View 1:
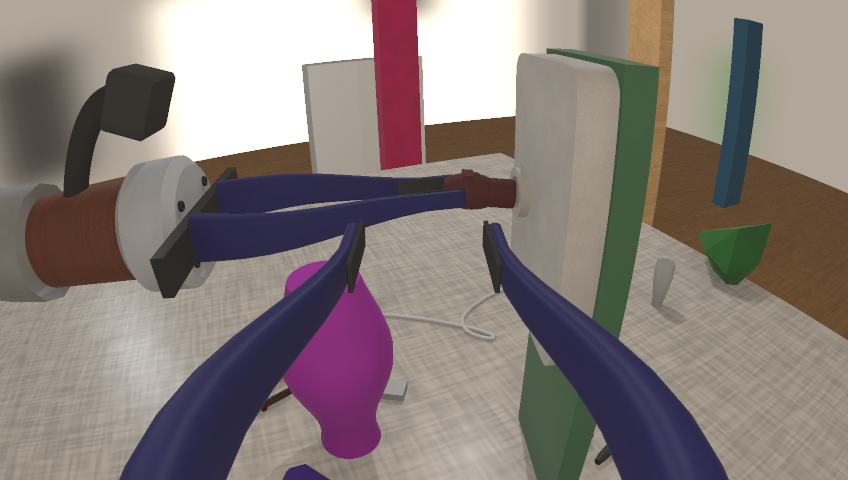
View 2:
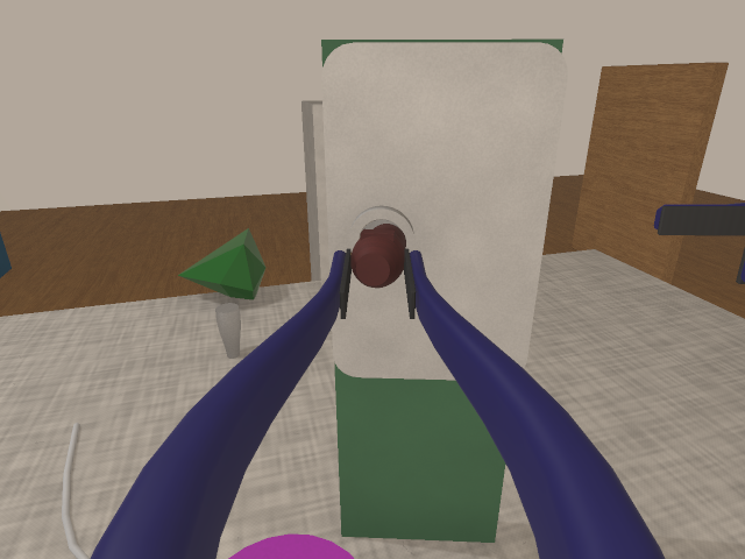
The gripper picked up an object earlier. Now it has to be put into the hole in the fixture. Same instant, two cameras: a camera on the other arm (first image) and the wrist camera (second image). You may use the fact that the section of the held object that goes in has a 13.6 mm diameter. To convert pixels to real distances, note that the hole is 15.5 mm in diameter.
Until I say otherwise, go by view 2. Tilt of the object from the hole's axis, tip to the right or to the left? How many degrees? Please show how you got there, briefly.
Tip at [387, 241]
30 mm back along its center line: [374, 266]
If it were straight, that would be at [384, 275]
The difference has a component of 11.3 px to the left
At about 3.41 px/mm, that's 11.3 / 3.41 = 3.3 mm
Its back end leans asin(3.3 / 30) = 6° that way, so its tip points to the right
=> right, 6°
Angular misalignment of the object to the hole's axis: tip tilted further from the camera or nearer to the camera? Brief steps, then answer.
Tip at [387, 241]
30 mm back along its center line: [374, 266]
If it were straight, that would be at [384, 275]
The difference has a component of 6.8 px nearer to the camera
At about 3.15 px/mm, that's 6.8 / 3.15 = 2.2 mm
Its back end leans asin(2.2 / 30) = 4° that way, so its tip points further from the camera
=> further
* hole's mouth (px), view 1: [515, 192]
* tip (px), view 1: [514, 194]
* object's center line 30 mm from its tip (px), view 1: [449, 189]
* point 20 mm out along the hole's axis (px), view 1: [472, 194]
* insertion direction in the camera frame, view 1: [1.00, -0.06, 0.05]
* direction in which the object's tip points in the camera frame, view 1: [1.00, 0.06, -0.01]
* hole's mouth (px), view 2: [381, 240]
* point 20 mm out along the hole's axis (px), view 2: [379, 261]
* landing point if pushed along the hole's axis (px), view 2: [387, 241]
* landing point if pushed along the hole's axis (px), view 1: [516, 194]
